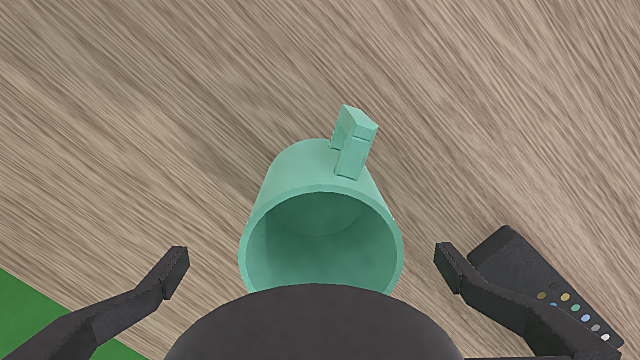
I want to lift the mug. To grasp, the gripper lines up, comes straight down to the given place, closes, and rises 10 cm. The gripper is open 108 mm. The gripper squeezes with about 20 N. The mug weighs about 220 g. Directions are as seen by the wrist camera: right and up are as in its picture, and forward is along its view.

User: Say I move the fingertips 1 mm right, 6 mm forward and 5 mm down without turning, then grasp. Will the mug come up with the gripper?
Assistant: No.
